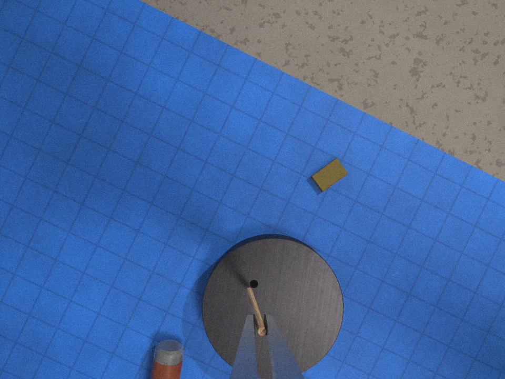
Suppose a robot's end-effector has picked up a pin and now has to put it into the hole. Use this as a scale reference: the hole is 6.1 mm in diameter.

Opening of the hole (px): (253, 283)
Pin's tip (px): (248, 290)
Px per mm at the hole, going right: 1.4
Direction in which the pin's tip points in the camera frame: [-0.11, -0.02, 0.99]
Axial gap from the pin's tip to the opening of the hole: 6.2 mm
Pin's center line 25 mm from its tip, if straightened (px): (249, 302)
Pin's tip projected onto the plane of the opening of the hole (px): (248, 287)
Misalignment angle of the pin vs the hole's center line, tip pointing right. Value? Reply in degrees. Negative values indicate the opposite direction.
-5
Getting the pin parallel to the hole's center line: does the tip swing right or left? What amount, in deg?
5 deg right
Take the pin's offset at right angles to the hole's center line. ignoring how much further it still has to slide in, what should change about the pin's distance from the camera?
make it closer
